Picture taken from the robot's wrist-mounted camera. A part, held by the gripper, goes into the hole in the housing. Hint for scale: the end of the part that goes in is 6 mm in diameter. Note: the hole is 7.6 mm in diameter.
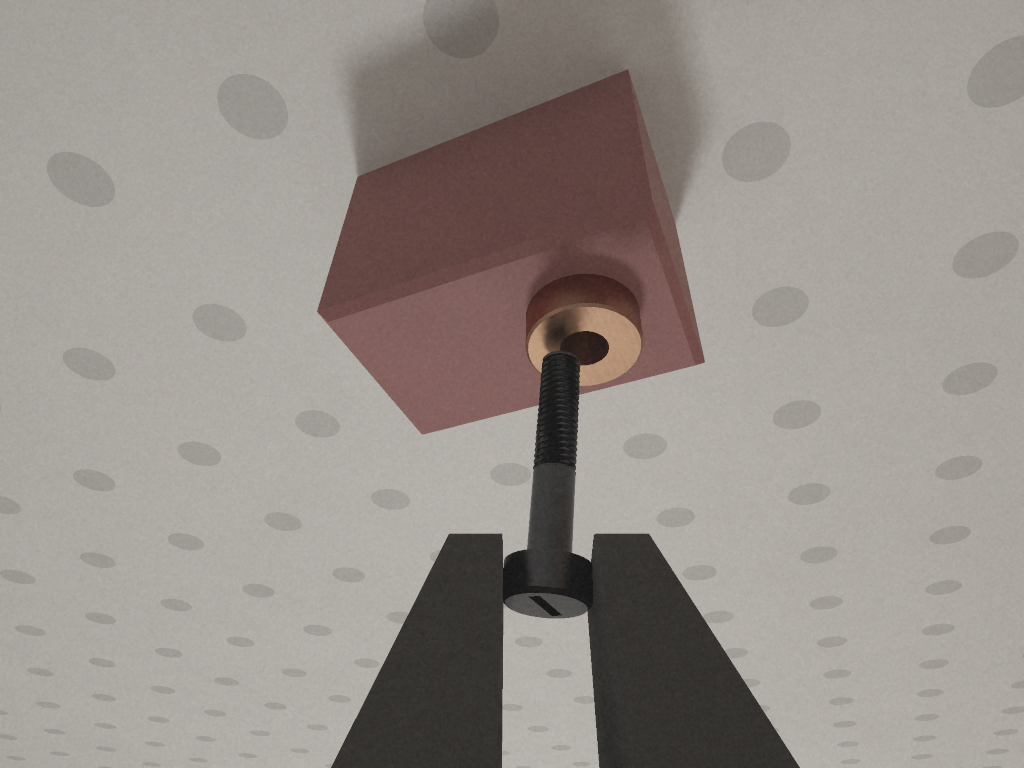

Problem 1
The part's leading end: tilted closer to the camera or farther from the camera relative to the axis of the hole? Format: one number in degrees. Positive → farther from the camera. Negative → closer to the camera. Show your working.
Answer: If it were straight, the part would be seen about 47° from end-on
It's seen about 54° from end-on
Its back end leans 54 - 47 = 7° farther from the camera, so its leading end points closer to the camera
Answer: -7
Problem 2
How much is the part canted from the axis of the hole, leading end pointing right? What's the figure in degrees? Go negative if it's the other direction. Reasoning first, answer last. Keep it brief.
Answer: Leading end at (561, 361)
30 mm back along its center line: (549, 550)
If it were straight, that would be at (566, 537)
The difference has a component of 18.6 px left
At about 7.94 px/mm, that's 18.6 / 7.94 = 2.3 mm
Its back end leans asin(2.3 / 30) = 4° that way, so its leading end points right
Answer: +4
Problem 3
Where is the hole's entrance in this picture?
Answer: (584, 348)
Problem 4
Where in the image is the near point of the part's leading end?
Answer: (560, 349)
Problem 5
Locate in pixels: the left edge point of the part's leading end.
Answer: (542, 361)
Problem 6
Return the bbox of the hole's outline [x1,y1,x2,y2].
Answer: [559, 331, 608, 365]
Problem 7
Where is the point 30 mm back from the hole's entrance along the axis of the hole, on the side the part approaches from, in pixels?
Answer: (594, 519)
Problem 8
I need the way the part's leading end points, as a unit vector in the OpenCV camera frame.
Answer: [0.09, -0.83, 0.55]
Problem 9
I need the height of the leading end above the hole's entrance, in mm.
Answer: 2.6
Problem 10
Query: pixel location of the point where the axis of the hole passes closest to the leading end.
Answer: (585, 361)
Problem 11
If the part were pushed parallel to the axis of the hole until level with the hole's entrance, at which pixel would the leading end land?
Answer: (560, 349)
